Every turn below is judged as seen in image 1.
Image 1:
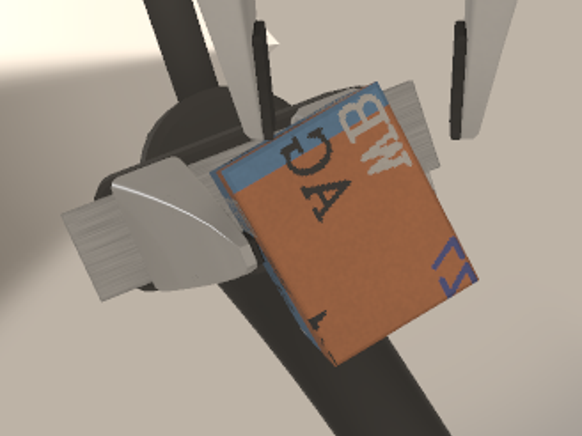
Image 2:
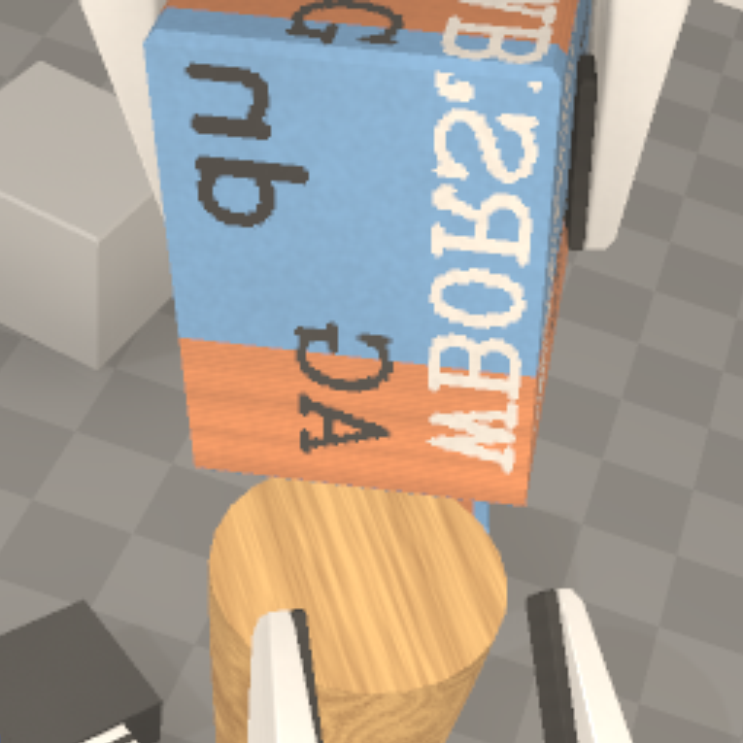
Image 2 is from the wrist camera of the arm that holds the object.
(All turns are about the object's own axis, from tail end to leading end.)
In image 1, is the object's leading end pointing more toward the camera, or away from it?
toward
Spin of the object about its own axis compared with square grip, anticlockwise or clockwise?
anticlockwise
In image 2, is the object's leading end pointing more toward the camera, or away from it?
away
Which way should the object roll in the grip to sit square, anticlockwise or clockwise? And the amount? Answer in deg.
9 degrees clockwise
